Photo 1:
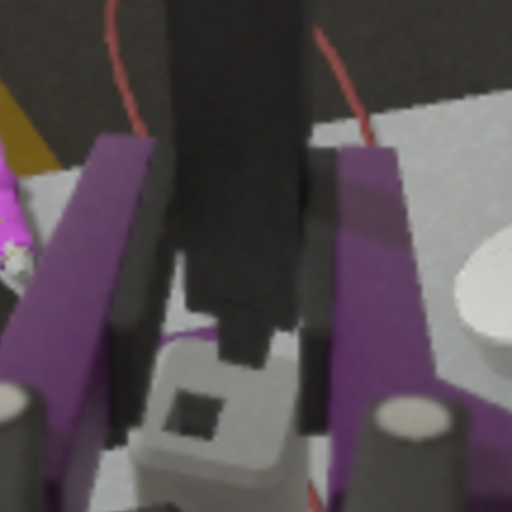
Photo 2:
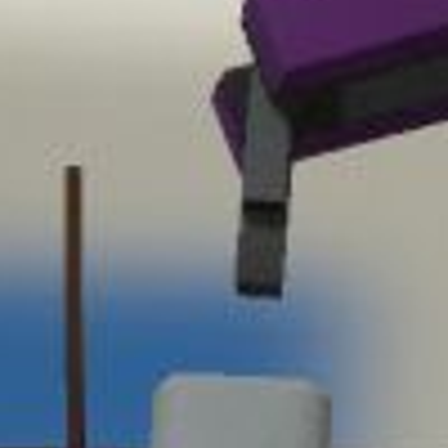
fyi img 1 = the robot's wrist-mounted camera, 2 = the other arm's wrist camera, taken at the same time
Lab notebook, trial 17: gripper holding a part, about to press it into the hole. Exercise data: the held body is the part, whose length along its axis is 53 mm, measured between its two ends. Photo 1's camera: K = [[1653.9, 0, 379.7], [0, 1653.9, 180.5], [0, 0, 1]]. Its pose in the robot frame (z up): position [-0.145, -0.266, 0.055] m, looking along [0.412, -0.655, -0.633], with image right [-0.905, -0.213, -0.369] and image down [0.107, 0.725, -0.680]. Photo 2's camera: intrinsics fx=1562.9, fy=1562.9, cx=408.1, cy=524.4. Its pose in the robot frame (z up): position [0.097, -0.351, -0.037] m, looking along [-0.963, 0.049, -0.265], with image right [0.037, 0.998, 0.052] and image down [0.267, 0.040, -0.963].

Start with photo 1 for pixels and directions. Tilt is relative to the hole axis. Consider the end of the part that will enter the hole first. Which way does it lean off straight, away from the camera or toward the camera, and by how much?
Away from the camera, 2°
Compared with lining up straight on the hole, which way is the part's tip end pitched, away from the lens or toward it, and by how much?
Away from the lens, 2°
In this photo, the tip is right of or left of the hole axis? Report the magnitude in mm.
right, 5.5 mm
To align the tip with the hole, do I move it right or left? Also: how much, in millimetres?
left, 5.5 mm
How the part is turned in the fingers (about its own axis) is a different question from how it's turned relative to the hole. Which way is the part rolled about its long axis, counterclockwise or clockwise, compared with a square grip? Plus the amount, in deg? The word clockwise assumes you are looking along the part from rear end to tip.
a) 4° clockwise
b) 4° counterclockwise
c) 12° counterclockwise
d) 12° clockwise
d
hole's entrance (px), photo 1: (194, 414)
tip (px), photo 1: (246, 348)
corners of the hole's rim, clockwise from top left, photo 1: (177, 389), (225, 399), (212, 440), (163, 430)
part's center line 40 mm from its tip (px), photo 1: (242, 76)
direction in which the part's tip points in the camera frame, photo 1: [-0.05, 0.64, 0.77]
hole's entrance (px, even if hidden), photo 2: (266, 390)
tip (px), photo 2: (258, 290)
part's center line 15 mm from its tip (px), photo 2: (270, 152)
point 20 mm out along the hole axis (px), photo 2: (275, 195)
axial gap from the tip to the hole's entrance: 11.9 mm
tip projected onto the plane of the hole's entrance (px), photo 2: (252, 403)
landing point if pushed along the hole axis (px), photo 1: (247, 413)
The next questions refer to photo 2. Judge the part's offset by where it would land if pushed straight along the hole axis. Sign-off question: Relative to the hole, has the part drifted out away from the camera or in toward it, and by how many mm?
Out away from the camera, 5.4 mm
